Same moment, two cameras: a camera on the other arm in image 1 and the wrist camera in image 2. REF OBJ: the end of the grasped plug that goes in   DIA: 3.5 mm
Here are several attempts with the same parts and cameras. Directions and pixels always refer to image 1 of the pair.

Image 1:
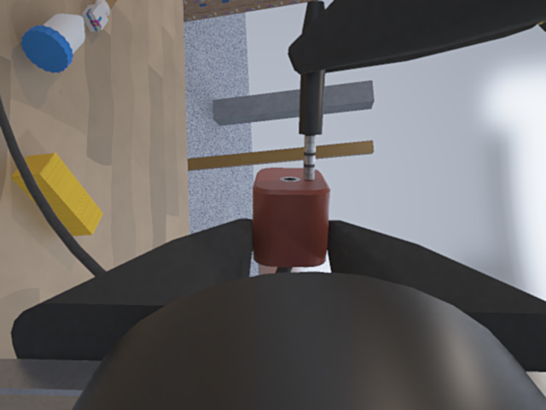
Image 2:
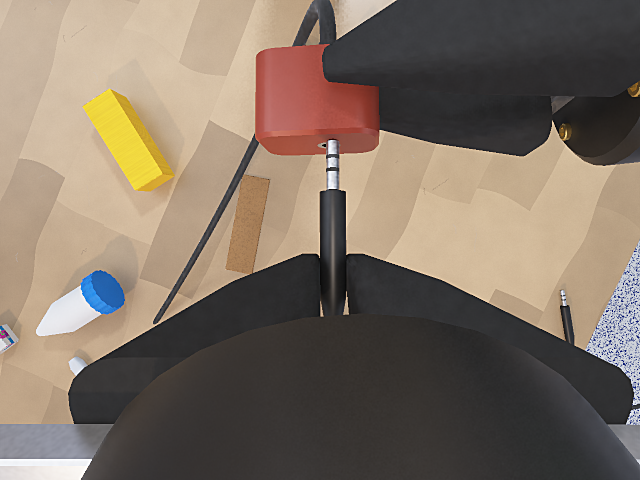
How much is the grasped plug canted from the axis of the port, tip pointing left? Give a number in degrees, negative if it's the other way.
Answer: 0
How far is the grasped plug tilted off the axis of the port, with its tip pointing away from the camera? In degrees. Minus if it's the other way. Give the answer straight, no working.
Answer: 0
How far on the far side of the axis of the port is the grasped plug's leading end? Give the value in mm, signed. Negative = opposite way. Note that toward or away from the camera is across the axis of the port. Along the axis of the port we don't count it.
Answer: -1.2
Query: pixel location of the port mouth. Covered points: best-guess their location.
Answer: x=290, y=179

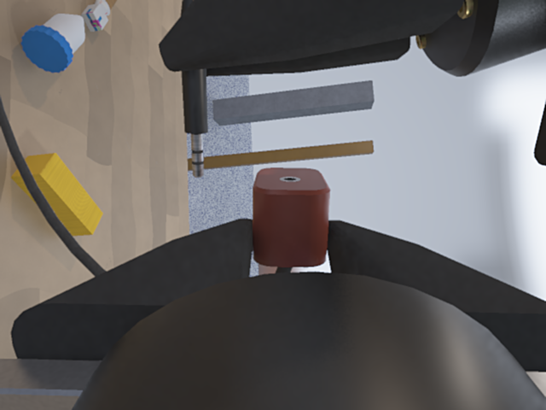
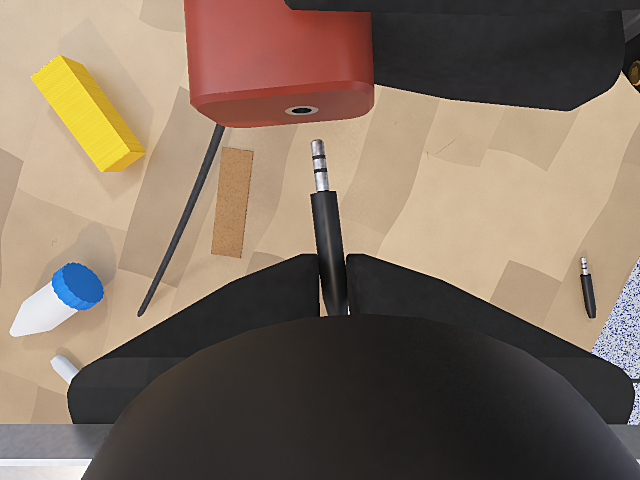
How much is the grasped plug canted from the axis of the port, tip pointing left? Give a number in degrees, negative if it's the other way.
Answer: 1
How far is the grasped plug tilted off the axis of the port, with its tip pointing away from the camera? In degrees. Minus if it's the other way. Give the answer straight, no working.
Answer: 4
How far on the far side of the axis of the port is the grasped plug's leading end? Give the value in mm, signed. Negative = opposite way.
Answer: 3.8
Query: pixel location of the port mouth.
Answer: x=290, y=179

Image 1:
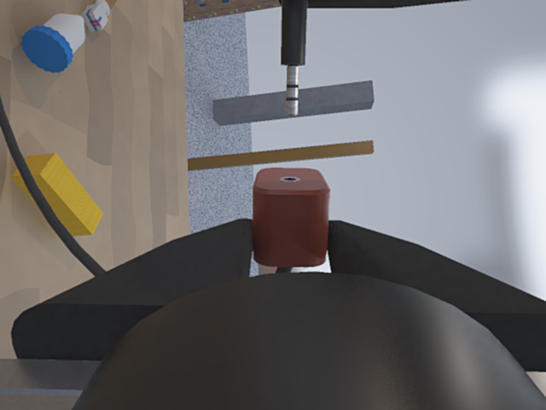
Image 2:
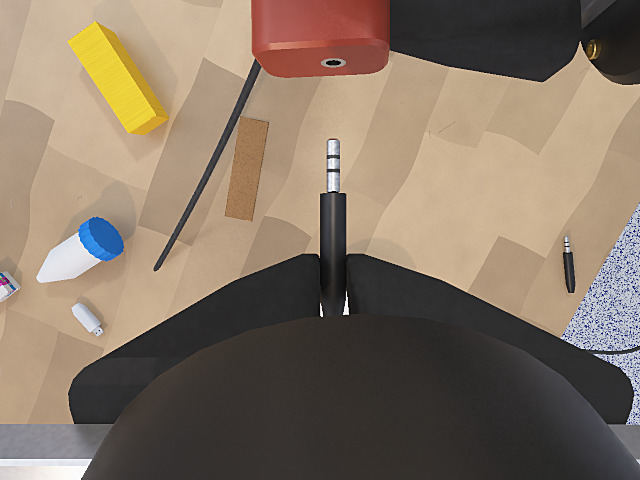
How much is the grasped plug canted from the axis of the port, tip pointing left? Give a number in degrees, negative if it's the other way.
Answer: 0
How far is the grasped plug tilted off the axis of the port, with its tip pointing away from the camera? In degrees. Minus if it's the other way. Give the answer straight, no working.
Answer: 0
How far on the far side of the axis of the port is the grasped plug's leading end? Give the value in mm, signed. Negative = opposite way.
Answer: 0.0
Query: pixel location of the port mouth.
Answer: x=290, y=179
